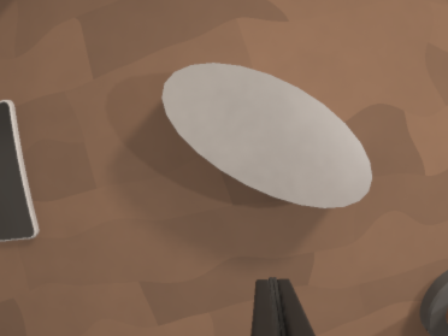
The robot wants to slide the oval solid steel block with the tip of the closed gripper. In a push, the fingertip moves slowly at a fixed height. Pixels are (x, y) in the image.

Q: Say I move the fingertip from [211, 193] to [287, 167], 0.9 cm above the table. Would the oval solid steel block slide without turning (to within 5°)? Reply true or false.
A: false

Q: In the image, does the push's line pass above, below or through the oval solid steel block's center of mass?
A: Below it

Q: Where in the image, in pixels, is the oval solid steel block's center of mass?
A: [269, 134]

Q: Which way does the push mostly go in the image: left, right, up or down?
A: right
